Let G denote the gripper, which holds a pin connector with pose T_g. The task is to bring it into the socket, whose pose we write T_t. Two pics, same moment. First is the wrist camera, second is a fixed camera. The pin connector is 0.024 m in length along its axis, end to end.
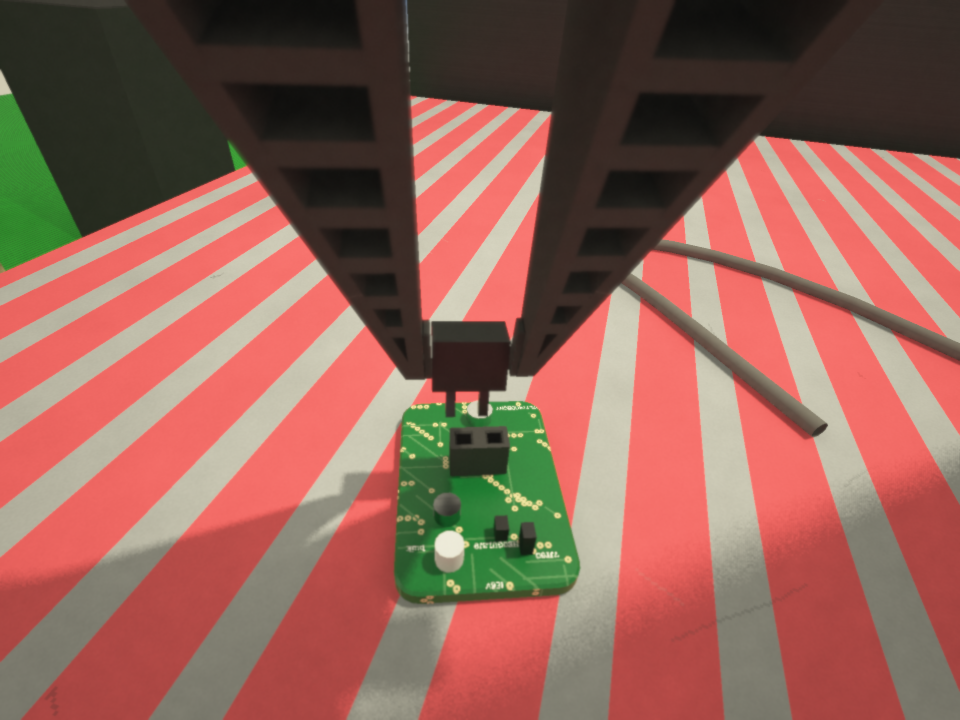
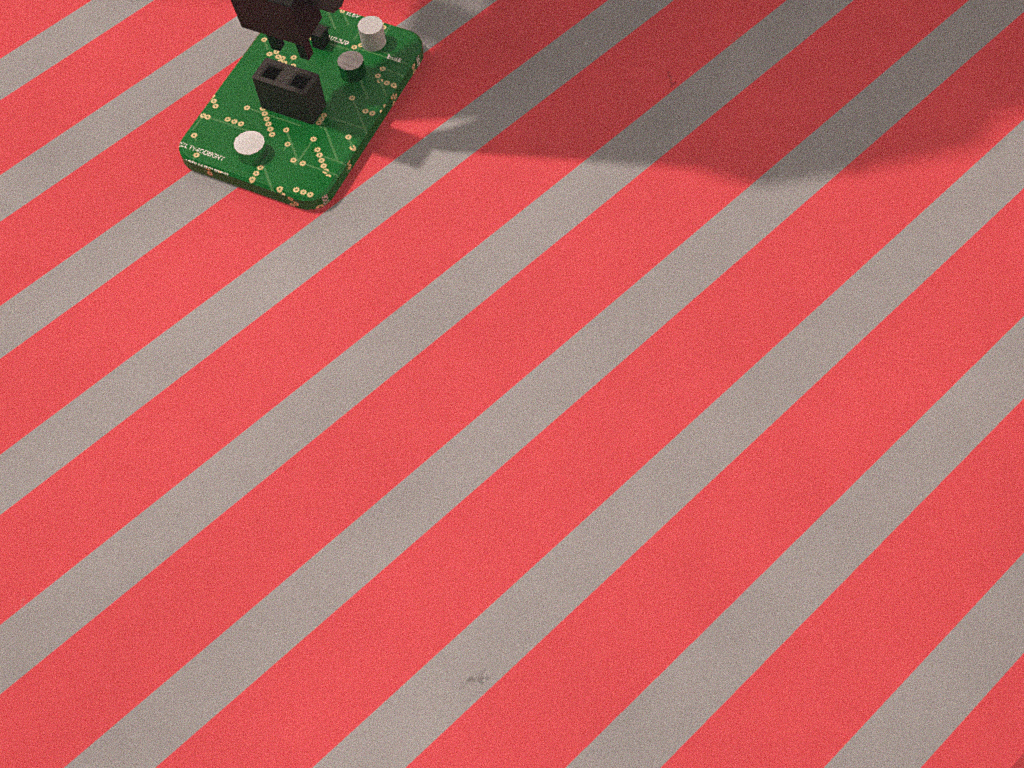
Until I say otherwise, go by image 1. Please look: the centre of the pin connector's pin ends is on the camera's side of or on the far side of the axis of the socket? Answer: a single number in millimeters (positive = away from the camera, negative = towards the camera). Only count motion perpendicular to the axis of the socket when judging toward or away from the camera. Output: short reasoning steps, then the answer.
Image 1: tip at (466, 413), socket at (479, 437)
Image 2: tip at (292, 50), socket at (285, 76)
Let g be the gap along the axis, d the offset away from image 1's camera, and s the offset to the right in image 1
s ≈ -3.6 mm
In image 1 it looks 5.5 mm out along the axis: 0.68 g + 0.73 d + 0.02 s = 5.5
In image 2 it looks 5.3 mm out along the axis: 0.7 g - 0.48 d + 0.53 s = 5.3
Solving: g = 9.5 mm, d = -1.2 mm
So: -1.2
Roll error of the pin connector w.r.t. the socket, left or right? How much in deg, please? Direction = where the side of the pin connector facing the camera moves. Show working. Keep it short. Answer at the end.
Across its tip, its midline runs from (445, 414) to (487, 413)
Matched to the socket, that would run from (445, 414) to (487, 413)
So it's rolled about 0°
So: 0°
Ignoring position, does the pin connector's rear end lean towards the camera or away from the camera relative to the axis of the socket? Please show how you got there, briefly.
If it were straight, the pin connector would be seen about 45° from end-on
It's seen about 51° from end-on
Its rear end leans 51 - 45 = 6° away from the camera, so its tip points towards the camera
So: away
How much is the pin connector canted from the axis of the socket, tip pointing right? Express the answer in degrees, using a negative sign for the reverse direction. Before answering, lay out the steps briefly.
Tip at (466, 413)
20 mm back along its center line: (469, 344)
If it were straight, that would be at (469, 349)
The difference has a component of 0.1 px right
At about 4.49 px/mm, that's 0.1 / 4.49 = 0.0 mm
Its rear end leans asin(0.0 / 20) = 0° that way
So: 0
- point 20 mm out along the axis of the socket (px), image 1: (483, 378)
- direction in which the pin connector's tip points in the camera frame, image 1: [-0.05, 0.84, 0.55]
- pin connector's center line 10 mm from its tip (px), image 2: (282, 23)
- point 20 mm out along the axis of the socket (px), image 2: (268, 16)
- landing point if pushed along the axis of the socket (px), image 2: (299, 78)
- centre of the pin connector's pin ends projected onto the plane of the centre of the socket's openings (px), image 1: (465, 439)
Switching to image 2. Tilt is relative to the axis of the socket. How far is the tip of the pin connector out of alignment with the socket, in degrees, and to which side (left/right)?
4 degrees, right
